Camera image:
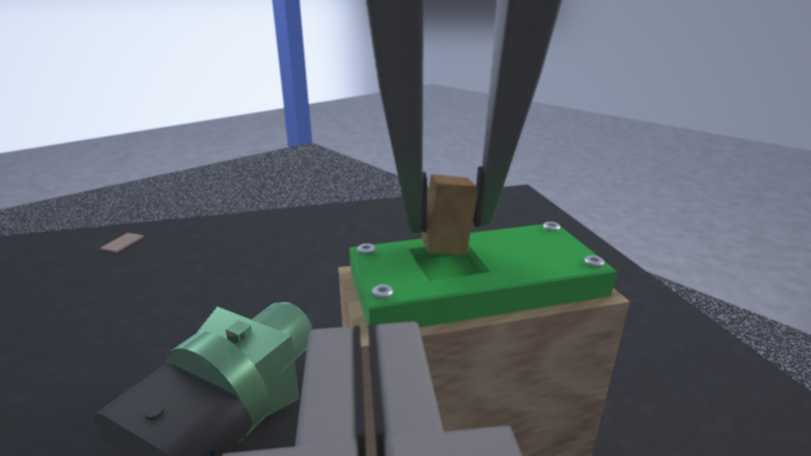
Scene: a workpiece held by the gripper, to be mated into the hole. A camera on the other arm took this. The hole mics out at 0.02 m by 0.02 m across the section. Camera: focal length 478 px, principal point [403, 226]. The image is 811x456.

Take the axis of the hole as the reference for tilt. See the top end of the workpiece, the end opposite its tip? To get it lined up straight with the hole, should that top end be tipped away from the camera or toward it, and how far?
Toward the camera, 9 degrees.
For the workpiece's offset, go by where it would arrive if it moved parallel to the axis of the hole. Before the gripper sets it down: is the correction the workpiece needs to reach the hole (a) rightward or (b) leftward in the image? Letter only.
a
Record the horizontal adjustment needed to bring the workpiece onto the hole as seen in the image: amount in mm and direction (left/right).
1.8 mm right
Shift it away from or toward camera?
Toward
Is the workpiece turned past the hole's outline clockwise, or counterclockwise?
clockwise
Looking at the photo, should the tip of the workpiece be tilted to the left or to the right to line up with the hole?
To the right.
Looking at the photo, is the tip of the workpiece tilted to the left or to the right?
To the left.
